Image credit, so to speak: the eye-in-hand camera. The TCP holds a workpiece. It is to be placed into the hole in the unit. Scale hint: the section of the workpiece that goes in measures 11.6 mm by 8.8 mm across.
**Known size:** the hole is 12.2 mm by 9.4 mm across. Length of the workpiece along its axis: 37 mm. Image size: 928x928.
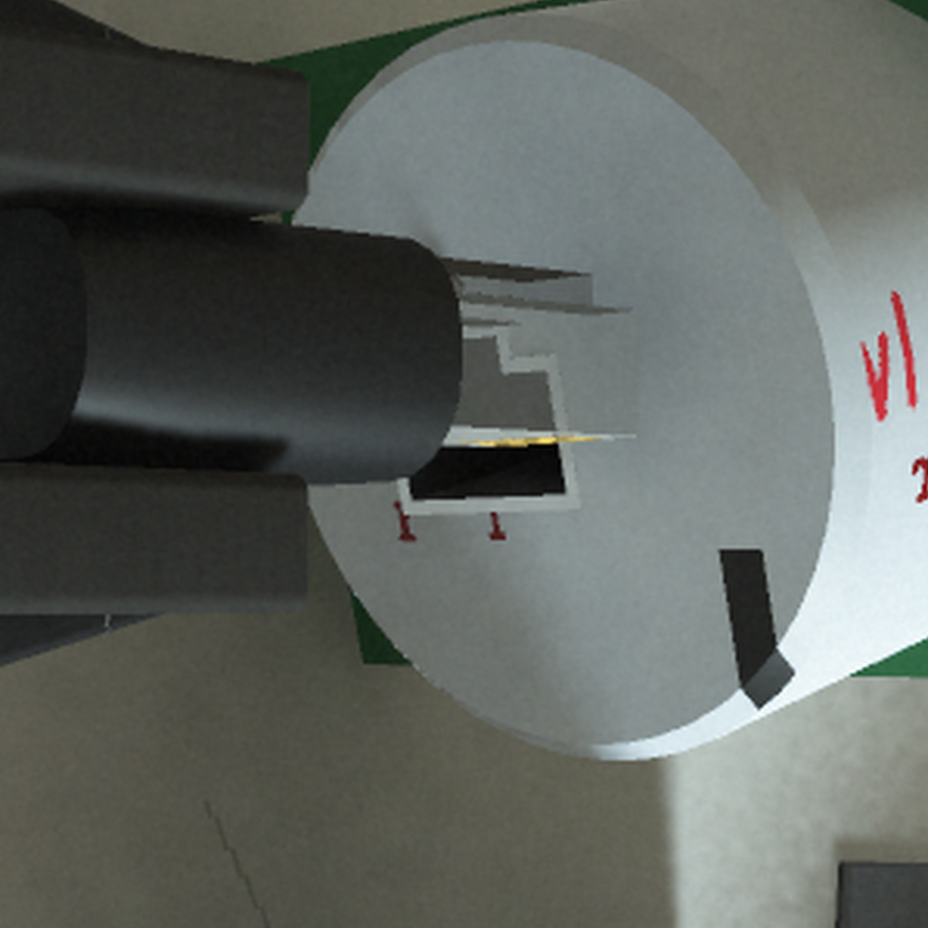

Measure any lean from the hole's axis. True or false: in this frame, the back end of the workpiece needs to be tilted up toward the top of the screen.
False
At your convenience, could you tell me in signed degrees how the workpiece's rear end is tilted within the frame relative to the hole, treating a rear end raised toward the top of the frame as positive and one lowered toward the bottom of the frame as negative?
+14.8°
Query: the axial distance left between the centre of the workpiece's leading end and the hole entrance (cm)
0.42
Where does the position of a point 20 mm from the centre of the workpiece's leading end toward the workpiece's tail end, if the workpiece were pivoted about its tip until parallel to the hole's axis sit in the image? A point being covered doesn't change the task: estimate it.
[302, 459]
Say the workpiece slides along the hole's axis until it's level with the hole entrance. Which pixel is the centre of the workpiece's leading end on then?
[609, 366]
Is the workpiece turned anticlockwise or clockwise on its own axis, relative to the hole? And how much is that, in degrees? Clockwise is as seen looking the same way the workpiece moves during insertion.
0.4° anticlockwise
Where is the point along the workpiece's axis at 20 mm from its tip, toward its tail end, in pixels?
[273, 359]
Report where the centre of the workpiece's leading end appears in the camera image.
[561, 380]
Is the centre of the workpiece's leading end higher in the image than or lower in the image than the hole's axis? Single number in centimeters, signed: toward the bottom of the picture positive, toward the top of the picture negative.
-0.16
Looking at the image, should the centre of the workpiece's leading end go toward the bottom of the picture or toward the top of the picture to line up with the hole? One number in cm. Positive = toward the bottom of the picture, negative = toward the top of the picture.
0.16
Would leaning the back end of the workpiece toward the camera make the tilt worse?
No
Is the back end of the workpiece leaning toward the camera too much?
No
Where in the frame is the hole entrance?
[477, 437]
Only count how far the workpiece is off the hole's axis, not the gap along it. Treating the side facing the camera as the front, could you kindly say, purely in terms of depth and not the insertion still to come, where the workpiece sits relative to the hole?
In front of it
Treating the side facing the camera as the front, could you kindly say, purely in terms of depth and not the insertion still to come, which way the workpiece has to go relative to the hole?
Toward the back
